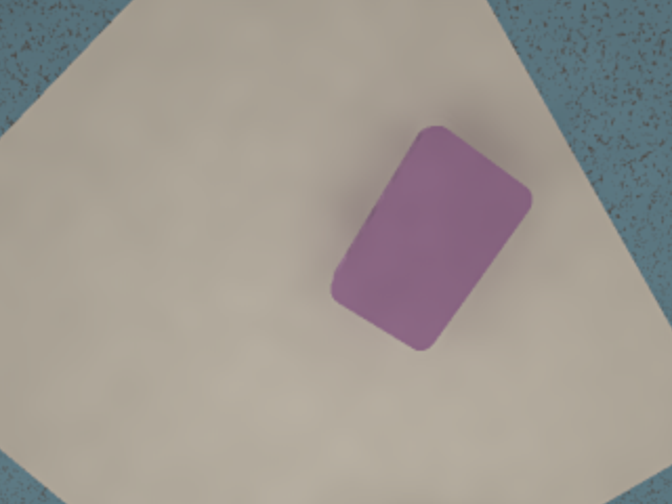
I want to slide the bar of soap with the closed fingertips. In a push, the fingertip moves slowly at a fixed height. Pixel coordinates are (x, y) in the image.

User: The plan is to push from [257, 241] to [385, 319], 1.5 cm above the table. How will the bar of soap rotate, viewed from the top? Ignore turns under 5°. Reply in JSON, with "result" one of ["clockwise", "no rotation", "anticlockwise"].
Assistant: {"result": "anticlockwise"}
